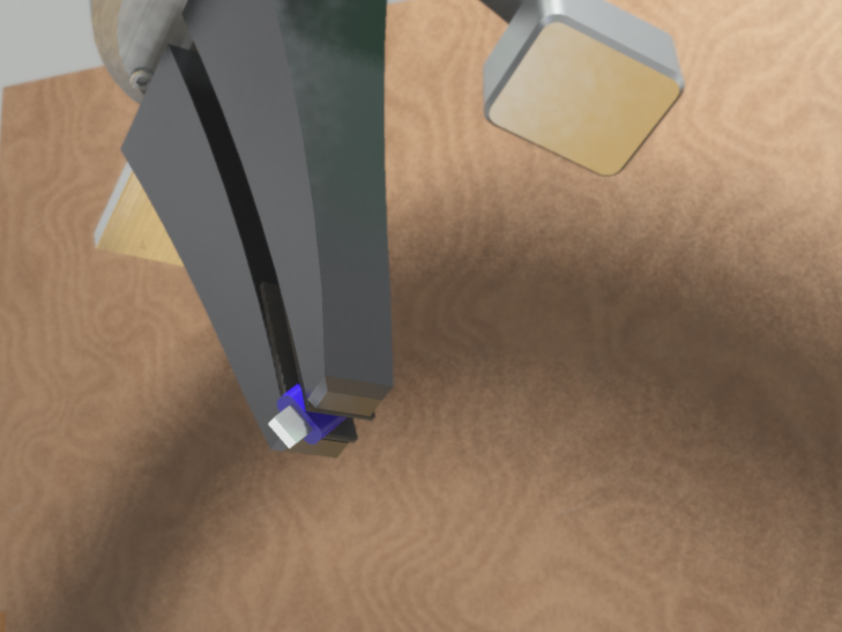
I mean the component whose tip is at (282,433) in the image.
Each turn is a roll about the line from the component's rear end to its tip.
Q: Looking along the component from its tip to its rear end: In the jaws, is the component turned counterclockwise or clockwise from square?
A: Clockwise

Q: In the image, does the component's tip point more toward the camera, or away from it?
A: Toward
